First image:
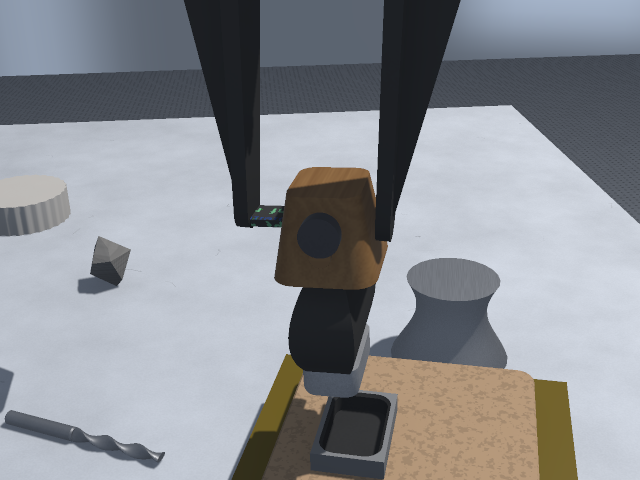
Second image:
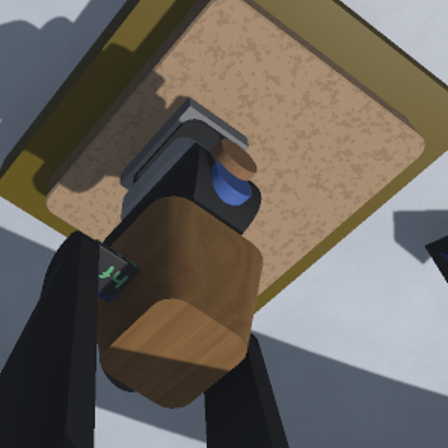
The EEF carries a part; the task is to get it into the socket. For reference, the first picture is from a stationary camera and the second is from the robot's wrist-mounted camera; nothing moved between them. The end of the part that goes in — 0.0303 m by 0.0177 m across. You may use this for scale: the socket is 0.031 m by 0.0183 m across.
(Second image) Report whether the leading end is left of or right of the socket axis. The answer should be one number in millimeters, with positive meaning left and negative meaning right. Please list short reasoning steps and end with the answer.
Leading end at (173, 182), socket at (182, 166)
Gap along the axis ≈ 18.1 mm
Pushed straight in, it lands at (171, 151)
Its miss has a component of 10.2 px left
Scale that way ≈ 3.19 px/mm
Offset = 10.2 / 3.19 = 3.2 mm
=> 3.2
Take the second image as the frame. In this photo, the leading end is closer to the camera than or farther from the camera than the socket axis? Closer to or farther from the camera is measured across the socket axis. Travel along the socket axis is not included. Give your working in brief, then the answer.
The second image: leading end at (173, 182), socket at (182, 166)
The first image: leading end at (338, 370), socket at (356, 422)
Let g be the gap along the axis, d the offset away from the second image's camera, and s the offset to the right in the second image
s ≈ -3.2 mm
In the second image it looks 4.5 mm out along the axis: 0.52 g + 0.85 d + 0.01 s = 4.5
In the first image it looks 16.3 mm out along the axis: 0.79 g - 0.51 d + 0.33 s = 16.3
Solving: g = 18.2 mm, d = -5.8 mm
=> Closer
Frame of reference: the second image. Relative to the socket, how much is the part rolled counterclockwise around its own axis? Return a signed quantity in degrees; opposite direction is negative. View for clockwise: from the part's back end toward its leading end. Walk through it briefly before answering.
Across its leading end, its midline runs from (150, 166) to (195, 198)
Matched to the socket, that would run from (150, 166) to (195, 198)
So it's rolled about 0°
=> 0
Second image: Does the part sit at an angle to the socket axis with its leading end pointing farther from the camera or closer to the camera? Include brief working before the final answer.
Leading end at (173, 182)
50 mm back along its center line: (172, 302)
If it were straight, that would be at (178, 307)
The difference has a component of 4.6 px closer to the camera
At about 3.47 px/mm, that's 4.6 / 3.47 = 1.3 mm
Its back end leans asin(1.3 / 50) = 1° that way, so its leading end points farther from the camera
=> Farther
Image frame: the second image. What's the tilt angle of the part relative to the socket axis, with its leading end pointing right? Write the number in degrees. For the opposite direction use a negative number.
2
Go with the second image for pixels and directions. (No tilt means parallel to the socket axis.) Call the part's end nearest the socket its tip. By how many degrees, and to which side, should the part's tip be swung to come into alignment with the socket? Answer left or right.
2 degrees, left
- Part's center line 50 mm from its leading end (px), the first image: (331, 229)
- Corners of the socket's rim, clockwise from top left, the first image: (337, 391), (389, 397), (377, 456), (319, 449)
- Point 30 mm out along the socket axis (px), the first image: (356, 344)
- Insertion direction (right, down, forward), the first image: [0.02, 0.91, 0.42]
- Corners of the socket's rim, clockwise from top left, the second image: (191, 116), (237, 148), (174, 212), (130, 183)
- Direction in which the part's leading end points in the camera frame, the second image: [0.11, -0.42, 0.90]
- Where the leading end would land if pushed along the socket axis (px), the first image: (338, 415)
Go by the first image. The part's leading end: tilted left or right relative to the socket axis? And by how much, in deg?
Right, 2°
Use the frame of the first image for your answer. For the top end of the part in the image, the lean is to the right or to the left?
left
